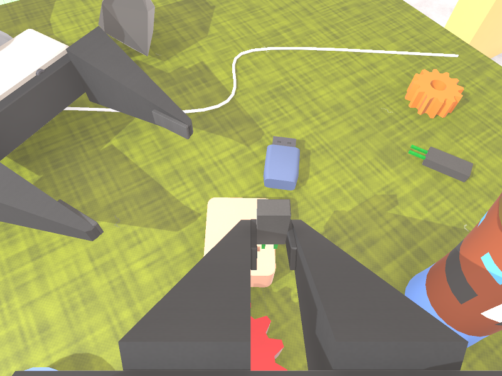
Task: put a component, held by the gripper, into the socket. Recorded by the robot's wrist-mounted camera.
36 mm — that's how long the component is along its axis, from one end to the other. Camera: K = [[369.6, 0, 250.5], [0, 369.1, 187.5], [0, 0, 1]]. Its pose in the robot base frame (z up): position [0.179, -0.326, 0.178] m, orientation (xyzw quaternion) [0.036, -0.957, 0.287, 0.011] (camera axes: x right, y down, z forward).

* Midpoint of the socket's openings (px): [252, 248]
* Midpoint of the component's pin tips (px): [269, 247]
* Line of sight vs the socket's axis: 24 deg
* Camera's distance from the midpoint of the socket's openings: 17.6 cm
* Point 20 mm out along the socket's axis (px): [254, 229]
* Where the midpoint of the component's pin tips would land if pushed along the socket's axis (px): [265, 264]
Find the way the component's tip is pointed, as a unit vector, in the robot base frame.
[-0.04, -0.05, -1.00]
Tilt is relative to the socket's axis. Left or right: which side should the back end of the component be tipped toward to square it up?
Right
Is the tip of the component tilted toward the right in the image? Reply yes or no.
yes
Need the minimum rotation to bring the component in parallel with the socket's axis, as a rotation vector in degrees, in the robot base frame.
[3, -2, 0]
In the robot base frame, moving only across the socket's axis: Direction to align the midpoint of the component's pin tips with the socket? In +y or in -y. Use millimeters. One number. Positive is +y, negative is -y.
-7.3
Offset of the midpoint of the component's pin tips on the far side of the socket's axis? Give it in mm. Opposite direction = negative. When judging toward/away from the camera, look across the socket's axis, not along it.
-6.6
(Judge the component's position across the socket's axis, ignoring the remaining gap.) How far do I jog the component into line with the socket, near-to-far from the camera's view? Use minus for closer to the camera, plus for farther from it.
+6.6 mm
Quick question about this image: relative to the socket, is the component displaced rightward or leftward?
It's displaced rightward.
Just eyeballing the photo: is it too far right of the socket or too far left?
It's too far right.
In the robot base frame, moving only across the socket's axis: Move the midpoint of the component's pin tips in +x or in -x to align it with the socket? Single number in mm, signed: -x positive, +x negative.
-6.8
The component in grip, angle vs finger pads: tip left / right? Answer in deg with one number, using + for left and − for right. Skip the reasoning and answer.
0
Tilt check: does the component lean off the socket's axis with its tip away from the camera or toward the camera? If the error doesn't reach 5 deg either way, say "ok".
ok
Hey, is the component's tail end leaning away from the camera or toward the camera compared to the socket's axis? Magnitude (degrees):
3 deg toward
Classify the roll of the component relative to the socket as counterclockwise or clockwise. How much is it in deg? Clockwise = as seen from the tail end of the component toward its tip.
0 deg
